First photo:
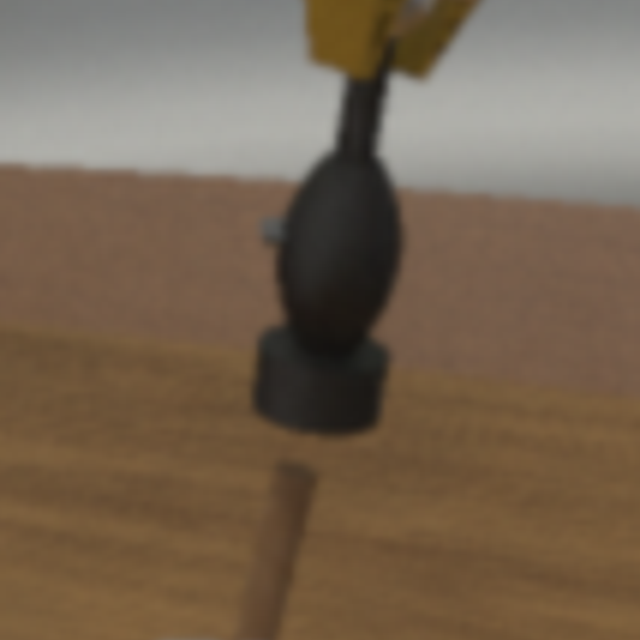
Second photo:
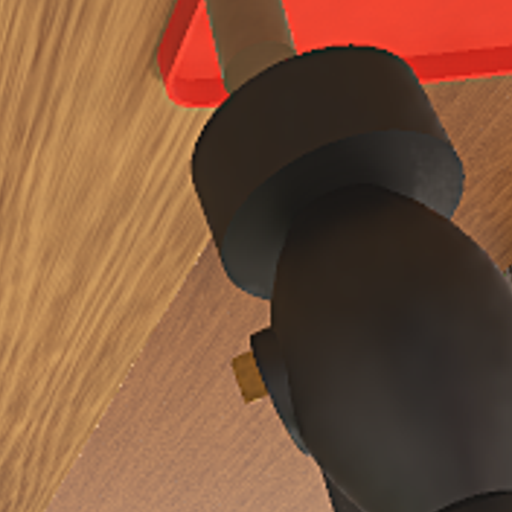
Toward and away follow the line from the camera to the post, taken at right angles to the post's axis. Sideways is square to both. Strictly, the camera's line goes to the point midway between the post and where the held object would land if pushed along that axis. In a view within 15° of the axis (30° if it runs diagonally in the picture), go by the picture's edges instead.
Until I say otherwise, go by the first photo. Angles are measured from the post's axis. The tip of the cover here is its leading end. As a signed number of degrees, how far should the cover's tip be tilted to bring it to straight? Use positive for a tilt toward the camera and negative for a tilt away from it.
+6°
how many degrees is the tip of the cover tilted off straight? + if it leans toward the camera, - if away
-6°
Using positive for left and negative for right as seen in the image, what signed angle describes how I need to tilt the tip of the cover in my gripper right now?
5°
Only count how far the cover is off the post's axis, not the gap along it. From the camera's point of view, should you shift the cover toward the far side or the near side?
The far side
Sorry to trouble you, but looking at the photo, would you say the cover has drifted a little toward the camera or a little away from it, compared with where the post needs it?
toward
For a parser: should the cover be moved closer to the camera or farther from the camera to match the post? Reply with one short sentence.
It should be moved farther from the camera.
